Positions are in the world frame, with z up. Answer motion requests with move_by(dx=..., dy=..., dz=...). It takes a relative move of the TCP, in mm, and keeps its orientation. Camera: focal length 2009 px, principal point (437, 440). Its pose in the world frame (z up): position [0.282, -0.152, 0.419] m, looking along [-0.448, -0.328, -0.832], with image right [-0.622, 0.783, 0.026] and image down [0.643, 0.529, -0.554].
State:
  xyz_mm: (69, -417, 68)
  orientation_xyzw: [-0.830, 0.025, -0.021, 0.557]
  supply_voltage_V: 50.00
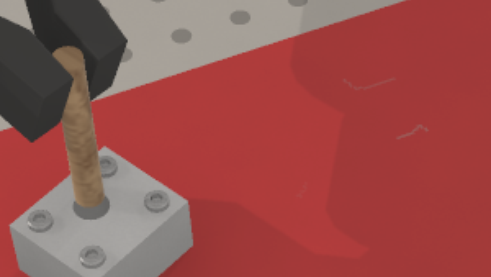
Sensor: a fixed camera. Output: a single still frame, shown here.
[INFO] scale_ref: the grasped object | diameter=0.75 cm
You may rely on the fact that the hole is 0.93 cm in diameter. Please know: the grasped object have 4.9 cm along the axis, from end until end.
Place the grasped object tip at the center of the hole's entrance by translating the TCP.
move_by(dx=2, dy=2, dz=0)
